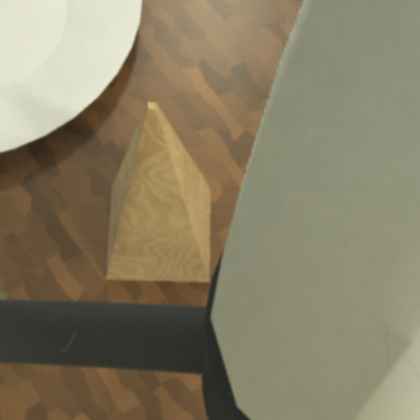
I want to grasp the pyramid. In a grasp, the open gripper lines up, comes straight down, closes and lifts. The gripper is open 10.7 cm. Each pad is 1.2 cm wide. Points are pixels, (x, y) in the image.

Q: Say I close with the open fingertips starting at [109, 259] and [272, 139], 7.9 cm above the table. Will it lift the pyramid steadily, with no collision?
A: No
